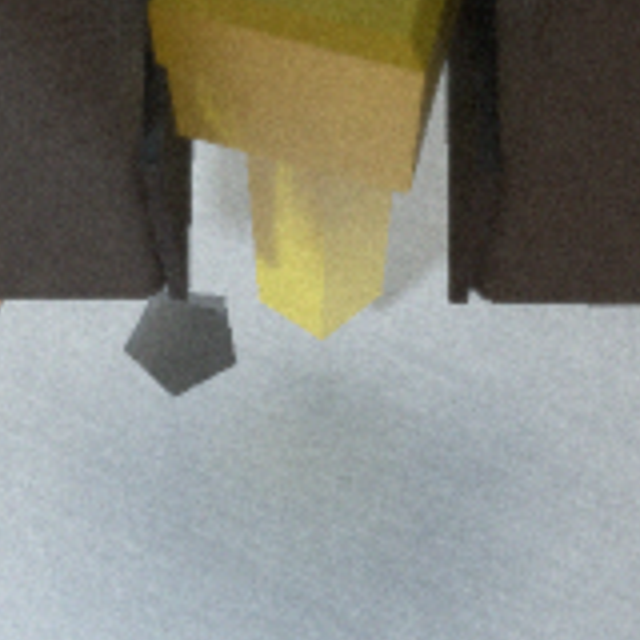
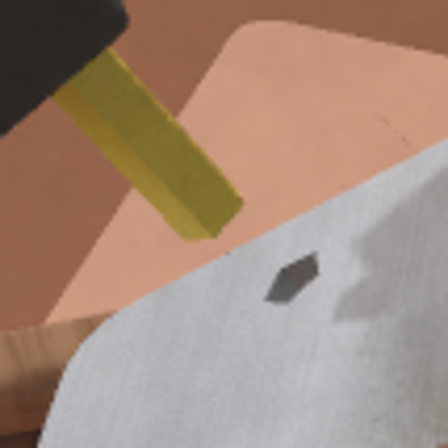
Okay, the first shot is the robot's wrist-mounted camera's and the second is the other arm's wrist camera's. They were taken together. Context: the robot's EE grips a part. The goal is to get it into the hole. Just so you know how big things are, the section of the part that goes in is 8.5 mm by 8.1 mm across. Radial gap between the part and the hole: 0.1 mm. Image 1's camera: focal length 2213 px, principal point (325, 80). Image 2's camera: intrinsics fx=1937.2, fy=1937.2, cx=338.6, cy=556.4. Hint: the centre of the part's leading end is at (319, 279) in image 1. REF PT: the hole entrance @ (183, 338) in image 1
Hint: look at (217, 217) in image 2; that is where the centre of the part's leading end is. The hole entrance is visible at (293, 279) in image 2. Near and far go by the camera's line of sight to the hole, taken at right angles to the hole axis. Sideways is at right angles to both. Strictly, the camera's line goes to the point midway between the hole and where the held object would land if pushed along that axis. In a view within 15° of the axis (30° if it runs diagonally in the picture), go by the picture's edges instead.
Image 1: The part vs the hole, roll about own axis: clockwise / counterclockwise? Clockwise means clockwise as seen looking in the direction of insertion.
counterclockwise

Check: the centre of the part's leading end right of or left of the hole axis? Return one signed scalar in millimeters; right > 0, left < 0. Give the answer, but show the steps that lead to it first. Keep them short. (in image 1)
Tip at (319, 279), hole at (183, 338)
Gap along the axis ≈ 17.0 mm
Pushed straight in, it lands at (318, 340)
Its miss has a component of 135.5 px right
Scale that way ≈ 13.13 px/mm
Offset = 135.5 / 13.13 = 10.3 mm
Answer: 10.3

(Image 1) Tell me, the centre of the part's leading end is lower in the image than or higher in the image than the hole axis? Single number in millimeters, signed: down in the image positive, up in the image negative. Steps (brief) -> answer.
Tip at (319, 279), hole at (183, 338)
Gap along the axis ≈ 17.0 mm
Pushed straight in, it lands at (318, 340)
Its miss has a component of 1.4 px down in the image
Scale that way ≈ 12.81 px/mm
Offset = 1.4 / 12.81 = 0.1 mm
Answer: 0.1

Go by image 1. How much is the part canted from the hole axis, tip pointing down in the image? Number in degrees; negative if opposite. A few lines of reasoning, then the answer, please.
Tip at (319, 279)
30 mm back along its center line: (320, 132)
If it were straight, that would be at (320, 132)
The difference has a component of 0.0 px down in the image
At about 16.71 px/mm, that's 0.0 / 16.71 = 0.0 mm
Its tail end leans asin(0.0 / 30) = 0° that way
Answer: 0
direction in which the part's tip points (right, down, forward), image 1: [-0.01, 0.36, 0.93]
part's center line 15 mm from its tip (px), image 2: (129, 121)
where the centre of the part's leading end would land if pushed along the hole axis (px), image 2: (308, 317)
